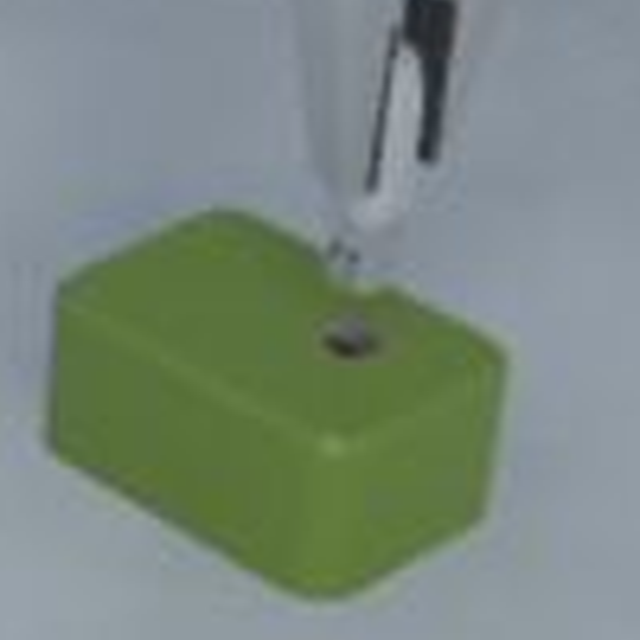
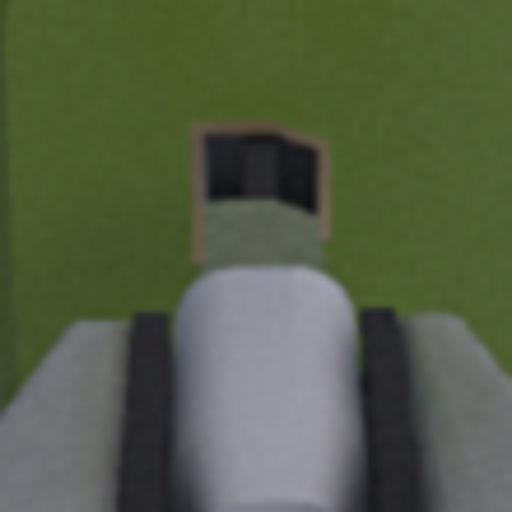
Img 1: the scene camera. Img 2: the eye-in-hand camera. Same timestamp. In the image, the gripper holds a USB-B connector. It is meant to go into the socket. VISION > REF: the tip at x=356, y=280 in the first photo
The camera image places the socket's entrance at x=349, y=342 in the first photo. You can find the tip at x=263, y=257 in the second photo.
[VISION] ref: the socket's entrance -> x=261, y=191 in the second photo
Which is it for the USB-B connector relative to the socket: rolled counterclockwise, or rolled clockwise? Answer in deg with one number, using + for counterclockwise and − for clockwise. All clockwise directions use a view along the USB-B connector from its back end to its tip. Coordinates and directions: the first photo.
0
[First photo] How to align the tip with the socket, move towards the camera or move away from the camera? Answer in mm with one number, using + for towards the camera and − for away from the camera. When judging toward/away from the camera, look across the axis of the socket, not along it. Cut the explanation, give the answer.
0
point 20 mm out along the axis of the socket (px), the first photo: x=364, y=220
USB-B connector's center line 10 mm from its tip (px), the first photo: x=364, y=219
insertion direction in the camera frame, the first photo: [-0.08, 0.82, 0.57]
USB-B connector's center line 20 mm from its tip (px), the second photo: x=266, y=411
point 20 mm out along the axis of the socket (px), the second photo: x=263, y=327
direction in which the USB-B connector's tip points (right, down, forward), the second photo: [0.01, -0.18, 0.98]
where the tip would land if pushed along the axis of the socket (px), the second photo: x=262, y=191
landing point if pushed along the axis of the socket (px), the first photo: x=348, y=342
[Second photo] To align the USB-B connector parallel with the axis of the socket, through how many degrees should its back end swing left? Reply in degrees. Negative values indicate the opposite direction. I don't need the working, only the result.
0
